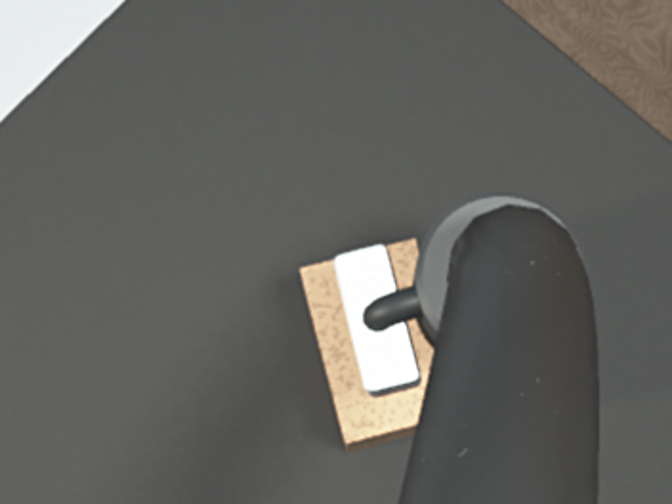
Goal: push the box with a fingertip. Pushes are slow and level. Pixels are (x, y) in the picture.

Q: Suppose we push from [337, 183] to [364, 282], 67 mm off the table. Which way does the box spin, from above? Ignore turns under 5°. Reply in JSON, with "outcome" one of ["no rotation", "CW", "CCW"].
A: {"outcome": "no rotation"}
